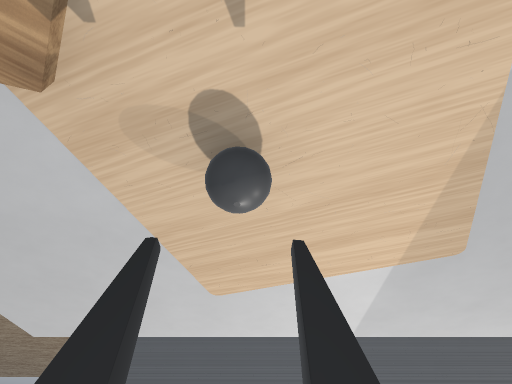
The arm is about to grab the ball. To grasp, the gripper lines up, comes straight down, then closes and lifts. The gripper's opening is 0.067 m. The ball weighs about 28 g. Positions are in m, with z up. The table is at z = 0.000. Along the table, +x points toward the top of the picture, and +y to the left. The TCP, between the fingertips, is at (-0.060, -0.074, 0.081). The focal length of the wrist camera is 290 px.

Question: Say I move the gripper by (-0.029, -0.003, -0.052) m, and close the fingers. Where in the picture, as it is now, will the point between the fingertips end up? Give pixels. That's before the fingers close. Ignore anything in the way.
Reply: (238, 207)

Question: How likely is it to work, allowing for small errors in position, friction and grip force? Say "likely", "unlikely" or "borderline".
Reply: unlikely

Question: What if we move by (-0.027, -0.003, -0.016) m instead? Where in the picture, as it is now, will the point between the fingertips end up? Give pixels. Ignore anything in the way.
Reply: (236, 249)

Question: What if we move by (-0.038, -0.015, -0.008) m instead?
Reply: (255, 269)
